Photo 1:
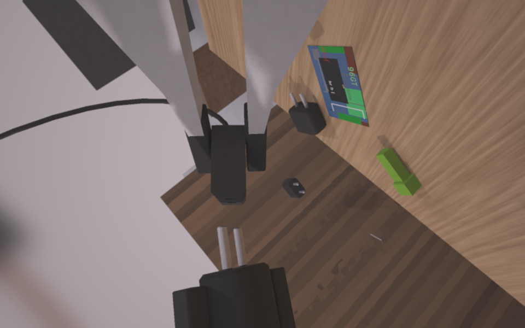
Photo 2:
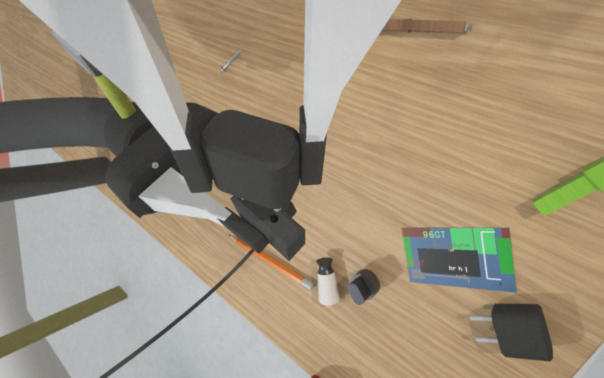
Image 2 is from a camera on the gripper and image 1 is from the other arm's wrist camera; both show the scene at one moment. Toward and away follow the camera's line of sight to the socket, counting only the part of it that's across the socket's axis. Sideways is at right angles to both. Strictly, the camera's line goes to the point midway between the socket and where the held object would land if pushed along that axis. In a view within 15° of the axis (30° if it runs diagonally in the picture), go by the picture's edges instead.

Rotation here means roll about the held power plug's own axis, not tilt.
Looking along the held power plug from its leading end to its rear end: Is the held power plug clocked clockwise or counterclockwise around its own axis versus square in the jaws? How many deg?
26.6° counterclockwise
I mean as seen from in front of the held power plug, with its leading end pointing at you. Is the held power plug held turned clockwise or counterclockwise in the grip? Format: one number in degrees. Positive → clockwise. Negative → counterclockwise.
-26.6
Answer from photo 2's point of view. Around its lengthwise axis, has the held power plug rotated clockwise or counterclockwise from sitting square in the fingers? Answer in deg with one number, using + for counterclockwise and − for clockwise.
-26.6
